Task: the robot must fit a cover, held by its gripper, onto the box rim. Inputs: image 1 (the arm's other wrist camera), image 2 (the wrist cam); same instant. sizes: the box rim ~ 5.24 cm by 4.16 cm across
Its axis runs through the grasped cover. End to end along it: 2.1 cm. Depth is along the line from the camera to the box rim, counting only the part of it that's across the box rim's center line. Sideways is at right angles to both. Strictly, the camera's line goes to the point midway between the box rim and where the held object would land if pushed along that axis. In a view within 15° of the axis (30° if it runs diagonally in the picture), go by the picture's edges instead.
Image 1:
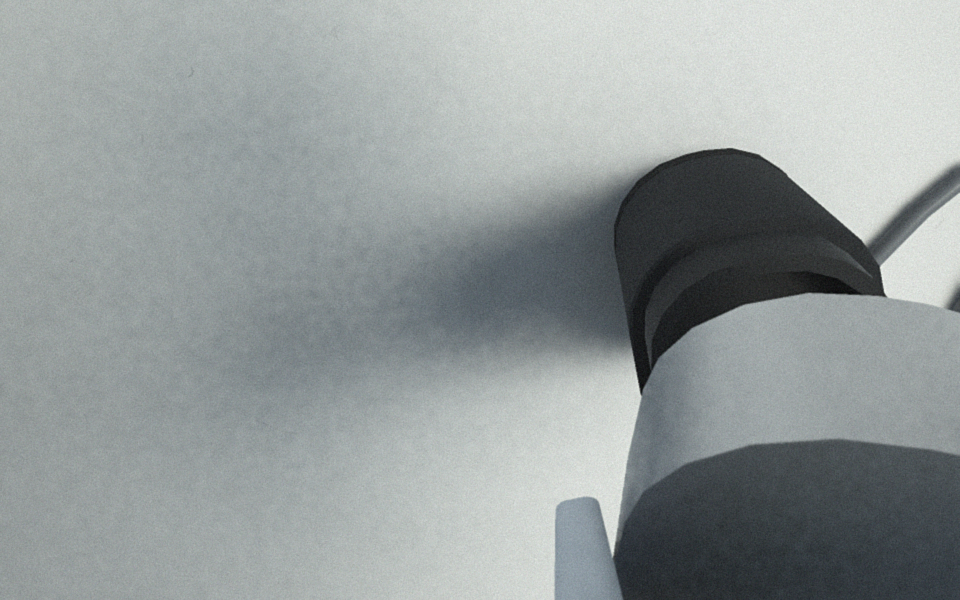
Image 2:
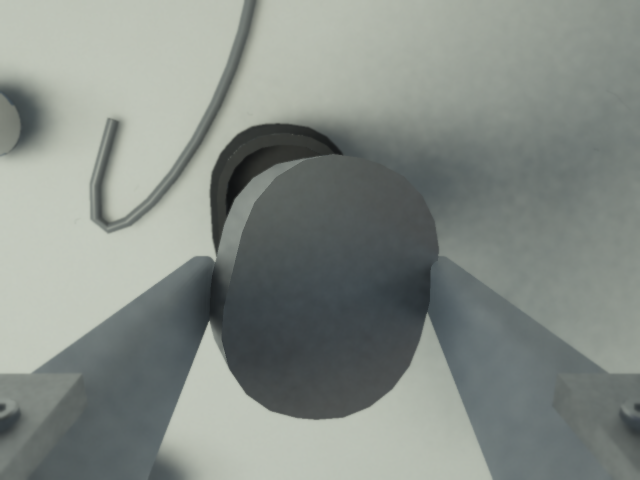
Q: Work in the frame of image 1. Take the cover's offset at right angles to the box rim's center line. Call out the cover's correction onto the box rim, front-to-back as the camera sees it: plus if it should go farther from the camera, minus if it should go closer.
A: +9 mm
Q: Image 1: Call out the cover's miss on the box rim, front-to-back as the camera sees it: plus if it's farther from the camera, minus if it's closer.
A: -9 mm
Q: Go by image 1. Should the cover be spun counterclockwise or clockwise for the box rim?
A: Counterclockwise
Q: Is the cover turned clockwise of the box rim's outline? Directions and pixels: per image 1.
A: Yes.
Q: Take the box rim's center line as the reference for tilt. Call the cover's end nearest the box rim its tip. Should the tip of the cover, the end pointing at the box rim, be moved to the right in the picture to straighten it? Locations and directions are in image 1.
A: No
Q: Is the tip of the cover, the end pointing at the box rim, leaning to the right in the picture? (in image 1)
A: Yes
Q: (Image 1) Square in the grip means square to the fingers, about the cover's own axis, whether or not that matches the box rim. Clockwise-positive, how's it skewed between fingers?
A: +14.8°
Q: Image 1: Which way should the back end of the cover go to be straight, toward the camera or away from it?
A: Toward the camera, by 2.5°.
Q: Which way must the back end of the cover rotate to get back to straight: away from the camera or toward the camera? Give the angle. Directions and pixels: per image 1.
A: Toward the camera, 2.5°
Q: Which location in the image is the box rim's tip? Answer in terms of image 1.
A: [770, 382]
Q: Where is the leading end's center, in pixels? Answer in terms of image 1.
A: [809, 464]
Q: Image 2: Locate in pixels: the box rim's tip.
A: [286, 219]
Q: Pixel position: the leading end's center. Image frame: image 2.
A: [306, 273]
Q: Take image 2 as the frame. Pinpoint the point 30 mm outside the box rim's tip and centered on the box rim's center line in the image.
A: [295, 242]
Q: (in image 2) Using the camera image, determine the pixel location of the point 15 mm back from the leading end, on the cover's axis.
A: [327, 285]
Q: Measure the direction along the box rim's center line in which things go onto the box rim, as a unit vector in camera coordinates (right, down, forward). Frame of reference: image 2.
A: [-0.14, -0.23, 0.96]
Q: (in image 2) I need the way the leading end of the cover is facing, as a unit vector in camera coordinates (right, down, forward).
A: [-0.35, -0.11, 0.93]
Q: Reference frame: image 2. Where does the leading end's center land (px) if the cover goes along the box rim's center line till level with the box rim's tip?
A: [295, 246]
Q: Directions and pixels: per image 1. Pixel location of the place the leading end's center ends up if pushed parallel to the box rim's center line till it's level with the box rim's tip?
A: [751, 346]
